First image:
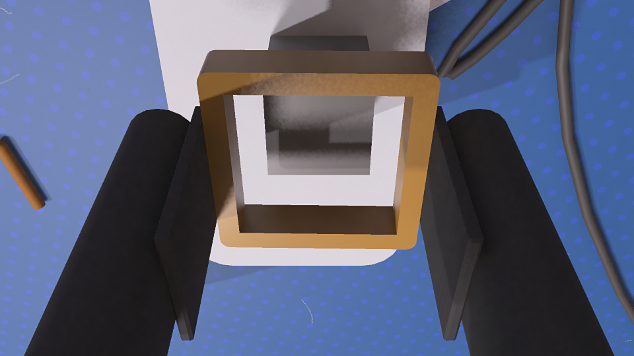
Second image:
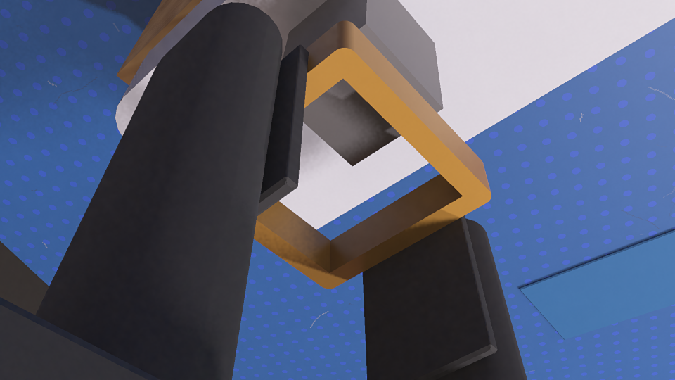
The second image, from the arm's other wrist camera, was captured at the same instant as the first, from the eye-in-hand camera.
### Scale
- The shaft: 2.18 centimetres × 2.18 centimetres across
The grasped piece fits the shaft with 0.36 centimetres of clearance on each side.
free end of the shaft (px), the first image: (318, 131)
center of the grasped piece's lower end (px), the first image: (318, 144)
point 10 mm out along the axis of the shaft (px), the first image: (319, 158)
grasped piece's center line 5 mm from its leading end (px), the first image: (318, 160)
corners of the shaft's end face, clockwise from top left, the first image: (262, 82), (375, 82), (369, 174), (267, 174)
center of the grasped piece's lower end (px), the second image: (336, 157)
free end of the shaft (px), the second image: (358, 102)
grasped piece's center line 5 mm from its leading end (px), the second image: (335, 177)
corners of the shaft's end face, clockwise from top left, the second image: (273, 95), (365, 23), (443, 108), (352, 166)
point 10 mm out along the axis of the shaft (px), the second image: (356, 136)
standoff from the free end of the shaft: 12.2 mm
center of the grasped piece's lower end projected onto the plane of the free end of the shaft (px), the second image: (339, 115)
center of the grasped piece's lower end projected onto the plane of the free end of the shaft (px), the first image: (318, 111)
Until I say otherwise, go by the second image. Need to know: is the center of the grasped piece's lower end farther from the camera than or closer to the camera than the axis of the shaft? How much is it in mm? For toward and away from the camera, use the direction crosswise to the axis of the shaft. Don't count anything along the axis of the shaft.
3.3 mm farther
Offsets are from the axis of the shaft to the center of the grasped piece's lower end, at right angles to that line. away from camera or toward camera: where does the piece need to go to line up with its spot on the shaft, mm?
toward camera, 3.3 mm
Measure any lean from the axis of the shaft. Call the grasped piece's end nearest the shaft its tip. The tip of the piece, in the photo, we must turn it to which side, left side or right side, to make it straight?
right
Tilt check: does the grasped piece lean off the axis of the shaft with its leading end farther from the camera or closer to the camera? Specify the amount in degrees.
1 degree farther
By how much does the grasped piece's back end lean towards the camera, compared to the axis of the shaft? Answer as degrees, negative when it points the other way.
1
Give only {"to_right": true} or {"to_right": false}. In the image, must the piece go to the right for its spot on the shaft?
{"to_right": true}
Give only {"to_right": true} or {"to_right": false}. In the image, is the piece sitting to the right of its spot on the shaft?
{"to_right": false}
